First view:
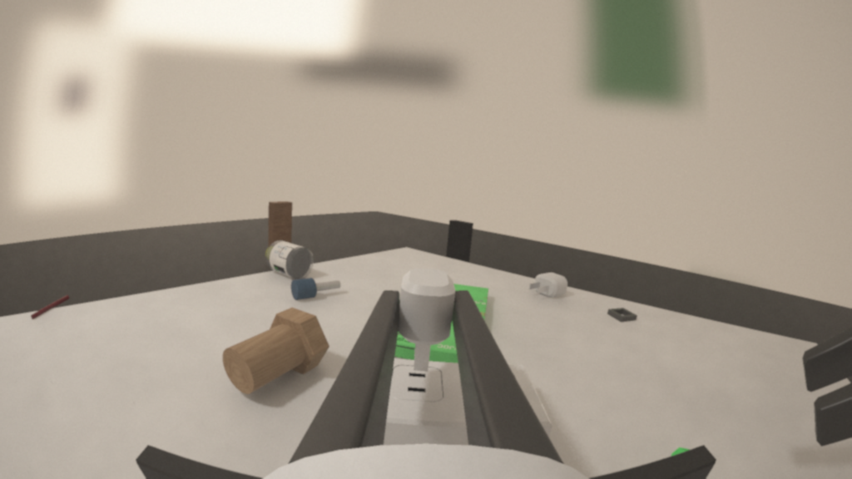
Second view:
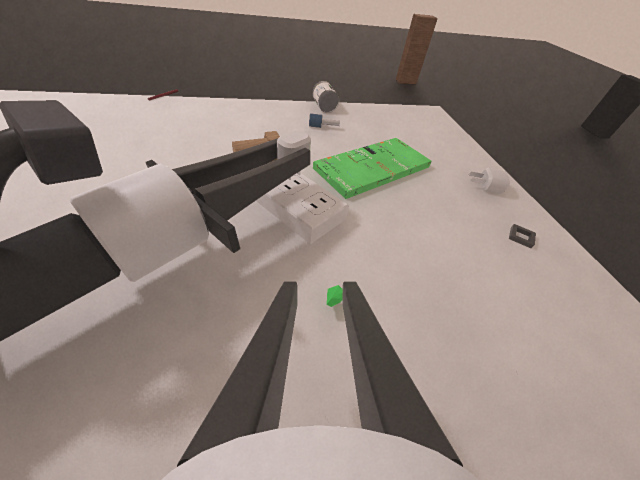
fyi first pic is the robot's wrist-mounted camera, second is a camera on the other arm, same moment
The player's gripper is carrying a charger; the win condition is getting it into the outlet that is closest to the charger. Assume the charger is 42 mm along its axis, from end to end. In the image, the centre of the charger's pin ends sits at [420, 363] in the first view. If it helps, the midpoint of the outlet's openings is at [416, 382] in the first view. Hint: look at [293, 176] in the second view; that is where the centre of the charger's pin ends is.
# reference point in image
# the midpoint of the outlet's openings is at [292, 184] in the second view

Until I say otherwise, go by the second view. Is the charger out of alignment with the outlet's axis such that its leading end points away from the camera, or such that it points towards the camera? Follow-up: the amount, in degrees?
0°
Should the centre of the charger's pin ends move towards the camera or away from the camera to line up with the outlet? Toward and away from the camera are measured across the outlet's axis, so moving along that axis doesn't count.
away
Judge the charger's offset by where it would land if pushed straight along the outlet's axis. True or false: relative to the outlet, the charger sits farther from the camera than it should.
False
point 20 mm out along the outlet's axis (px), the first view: [420, 345]
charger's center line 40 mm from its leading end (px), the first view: [428, 281]
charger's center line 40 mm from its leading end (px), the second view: [294, 138]
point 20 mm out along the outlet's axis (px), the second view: [292, 167]
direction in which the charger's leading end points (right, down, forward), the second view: [-0.10, 0.67, 0.73]
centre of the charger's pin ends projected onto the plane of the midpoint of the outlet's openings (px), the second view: [292, 185]
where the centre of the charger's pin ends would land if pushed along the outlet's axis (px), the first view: [419, 382]
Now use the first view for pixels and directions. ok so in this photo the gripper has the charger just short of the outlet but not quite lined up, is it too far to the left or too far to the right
too far to the right
